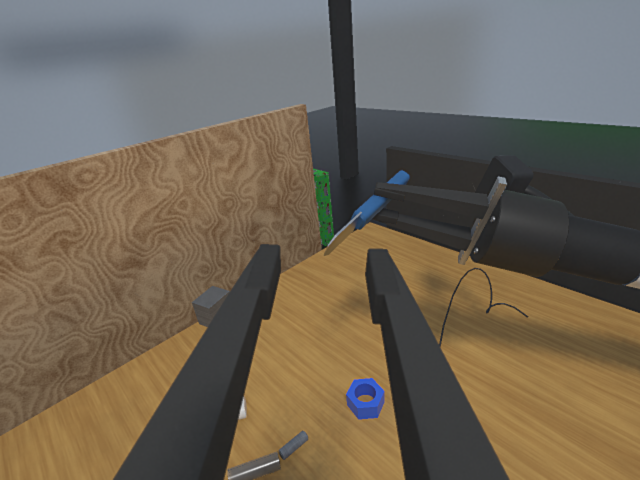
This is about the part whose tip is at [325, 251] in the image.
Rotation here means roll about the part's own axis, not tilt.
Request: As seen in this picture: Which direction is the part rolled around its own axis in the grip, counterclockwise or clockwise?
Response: clockwise
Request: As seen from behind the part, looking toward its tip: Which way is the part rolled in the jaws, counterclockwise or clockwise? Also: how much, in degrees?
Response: counterclockwise, 12.2°
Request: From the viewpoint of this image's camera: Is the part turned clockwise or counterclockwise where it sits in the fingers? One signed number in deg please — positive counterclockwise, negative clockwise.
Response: -12.2
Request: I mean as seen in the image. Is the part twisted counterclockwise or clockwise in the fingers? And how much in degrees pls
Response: clockwise, 12.2°
